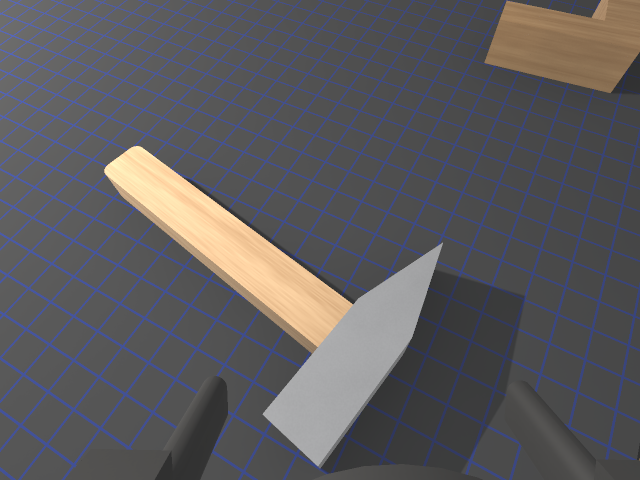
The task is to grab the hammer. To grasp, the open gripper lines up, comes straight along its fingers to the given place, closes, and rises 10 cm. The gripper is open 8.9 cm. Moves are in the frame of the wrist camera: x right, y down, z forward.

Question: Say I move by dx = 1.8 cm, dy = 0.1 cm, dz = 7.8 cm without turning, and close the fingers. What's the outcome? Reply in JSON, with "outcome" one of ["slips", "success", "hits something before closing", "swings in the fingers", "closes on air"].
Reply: {"outcome": "hits something before closing"}

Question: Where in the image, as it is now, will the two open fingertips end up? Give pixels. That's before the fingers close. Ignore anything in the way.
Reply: (295, 344) and (472, 346)
